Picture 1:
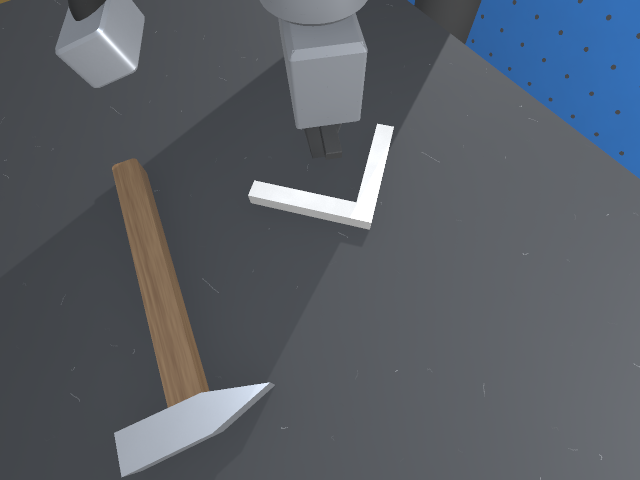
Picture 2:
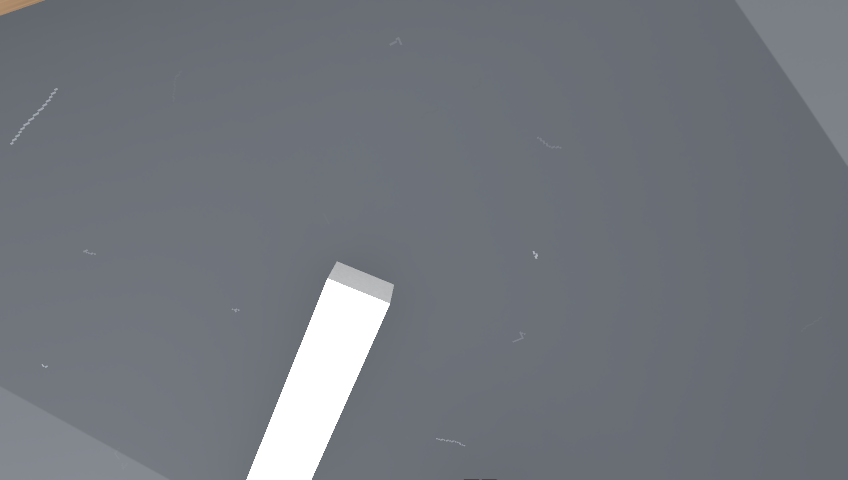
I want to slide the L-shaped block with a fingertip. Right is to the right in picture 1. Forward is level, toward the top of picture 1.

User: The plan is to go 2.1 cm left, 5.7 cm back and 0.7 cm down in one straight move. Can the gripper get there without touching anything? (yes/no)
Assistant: no
